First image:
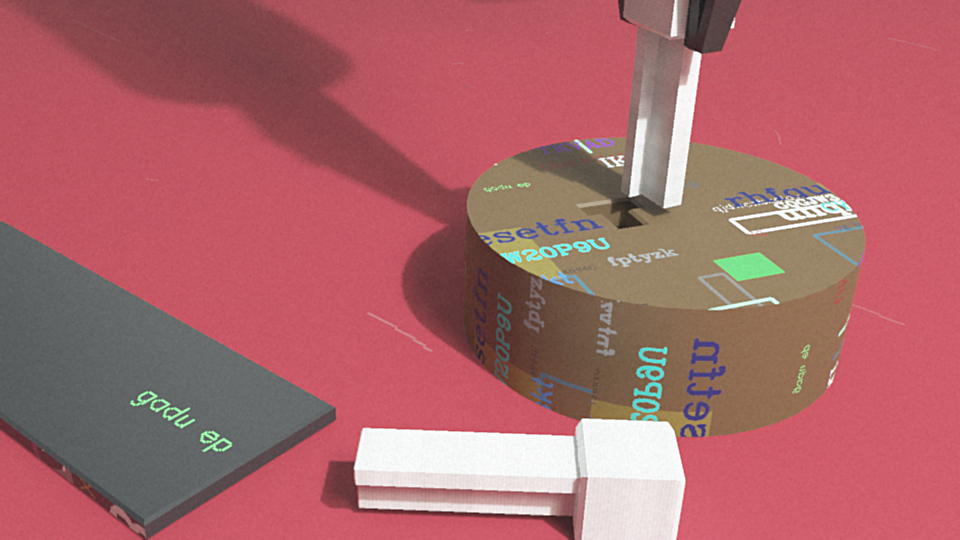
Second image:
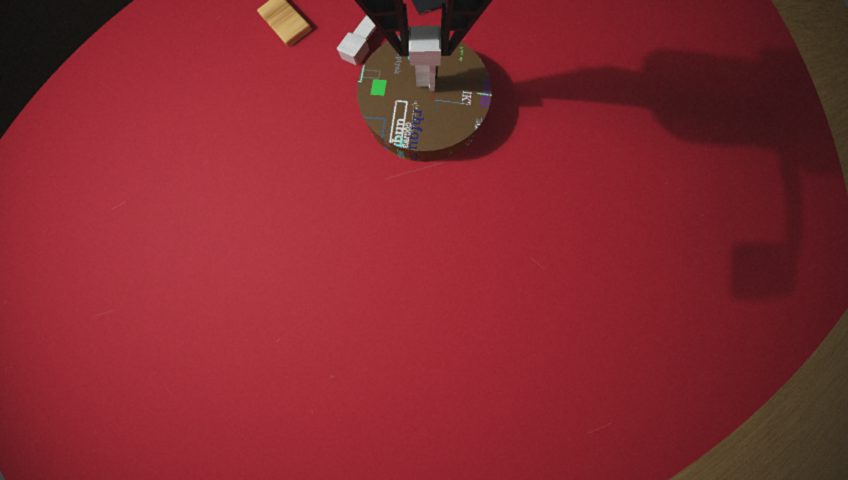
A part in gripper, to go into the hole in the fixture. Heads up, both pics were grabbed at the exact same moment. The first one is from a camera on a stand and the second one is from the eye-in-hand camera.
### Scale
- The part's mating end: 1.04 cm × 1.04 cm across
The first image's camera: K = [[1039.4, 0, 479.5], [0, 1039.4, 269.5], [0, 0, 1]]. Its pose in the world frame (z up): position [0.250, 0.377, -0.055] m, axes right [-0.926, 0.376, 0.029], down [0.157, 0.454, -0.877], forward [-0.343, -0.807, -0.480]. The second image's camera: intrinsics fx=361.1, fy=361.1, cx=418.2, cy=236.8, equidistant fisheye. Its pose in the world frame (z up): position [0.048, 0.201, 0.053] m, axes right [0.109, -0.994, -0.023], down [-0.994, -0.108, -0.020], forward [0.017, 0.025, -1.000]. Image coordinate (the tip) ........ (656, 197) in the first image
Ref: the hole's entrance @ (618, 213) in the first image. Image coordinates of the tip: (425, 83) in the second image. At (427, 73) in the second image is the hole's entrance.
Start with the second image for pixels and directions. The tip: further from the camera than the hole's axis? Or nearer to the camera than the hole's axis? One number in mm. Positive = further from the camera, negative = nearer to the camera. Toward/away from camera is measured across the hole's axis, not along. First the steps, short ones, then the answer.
The second image: tip at (425, 83), hole at (427, 73)
The first image: tip at (656, 197), hole at (618, 213)
Let g be the gap along the axis, d the offset away from the second image's camera, and s the offset to the right in the second image
s ≈ -1.3 mm
In the second image it looks -6.1 mm out along the axis: 0.46 g + 0.89 d + 0.01 s = -6.1
In the first image it looks 3.9 mm out along the axis: 0.91 g - 0.26 d + 0.34 s = 3.9
Solving: g = 2.5 mm, d = -8.1 mm
Answer: -8.1
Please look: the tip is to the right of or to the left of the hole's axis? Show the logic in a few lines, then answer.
Tip at (425, 83), hole at (427, 73)
Gap along the axis ≈ 2.5 mm
Pushed straight in, it lands at (425, 85)
Its miss has a component of 2.3 px to the left
Scale that way ≈ 1.68 px/mm
Offset = 2.3 / 1.68 = 1.4 mm
Answer: Left
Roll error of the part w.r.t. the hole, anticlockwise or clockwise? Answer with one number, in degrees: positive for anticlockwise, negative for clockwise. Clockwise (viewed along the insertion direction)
7
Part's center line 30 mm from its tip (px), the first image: (673, 54)
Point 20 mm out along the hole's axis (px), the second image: (427, 57)
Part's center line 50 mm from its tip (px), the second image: (424, 38)
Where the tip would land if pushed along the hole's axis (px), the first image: (654, 208)
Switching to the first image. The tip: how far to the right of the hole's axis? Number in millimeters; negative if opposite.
7.2
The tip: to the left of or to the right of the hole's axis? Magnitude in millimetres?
Right, 7.2 mm
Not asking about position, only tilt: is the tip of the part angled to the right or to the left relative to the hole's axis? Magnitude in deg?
0 deg
